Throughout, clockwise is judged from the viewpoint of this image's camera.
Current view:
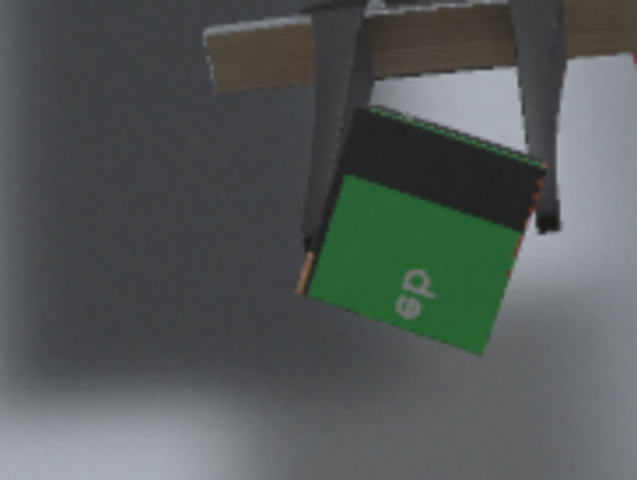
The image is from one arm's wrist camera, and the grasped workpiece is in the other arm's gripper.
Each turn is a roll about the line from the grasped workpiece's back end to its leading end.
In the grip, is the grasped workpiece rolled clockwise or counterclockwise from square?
clockwise
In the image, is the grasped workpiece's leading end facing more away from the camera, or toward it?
toward
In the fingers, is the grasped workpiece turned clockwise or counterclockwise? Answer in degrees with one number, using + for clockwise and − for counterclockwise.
+24
